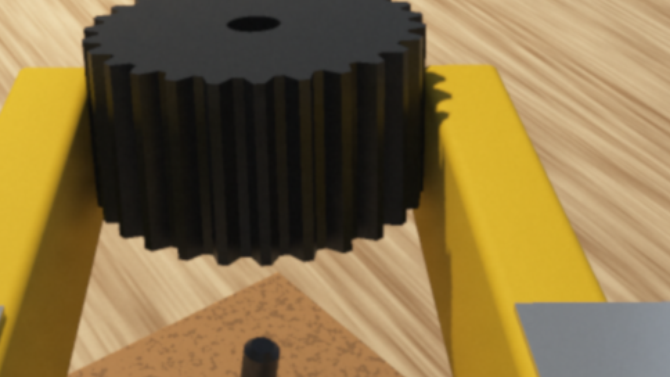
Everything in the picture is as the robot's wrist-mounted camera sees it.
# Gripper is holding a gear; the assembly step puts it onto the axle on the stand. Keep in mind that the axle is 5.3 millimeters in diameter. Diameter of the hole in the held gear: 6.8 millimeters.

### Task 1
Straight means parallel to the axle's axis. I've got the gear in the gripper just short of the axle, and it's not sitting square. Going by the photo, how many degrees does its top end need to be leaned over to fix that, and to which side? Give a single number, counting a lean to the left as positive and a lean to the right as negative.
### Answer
-8°

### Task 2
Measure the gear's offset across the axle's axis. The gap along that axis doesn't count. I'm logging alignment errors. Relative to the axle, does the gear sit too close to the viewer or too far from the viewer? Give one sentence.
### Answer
It sits too far from the viewer.

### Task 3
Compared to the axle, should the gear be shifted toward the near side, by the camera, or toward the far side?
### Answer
Toward the near side, 2.6 mm.

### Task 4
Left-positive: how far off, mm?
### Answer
3.0 mm

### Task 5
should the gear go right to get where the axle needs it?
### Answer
yes

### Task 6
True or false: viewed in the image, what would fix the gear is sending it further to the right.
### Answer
True

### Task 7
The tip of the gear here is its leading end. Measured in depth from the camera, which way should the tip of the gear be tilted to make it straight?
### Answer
Away from the camera

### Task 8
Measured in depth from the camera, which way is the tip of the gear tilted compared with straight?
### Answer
Toward the camera

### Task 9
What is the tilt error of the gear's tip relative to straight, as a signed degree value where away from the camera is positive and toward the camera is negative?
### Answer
-9°
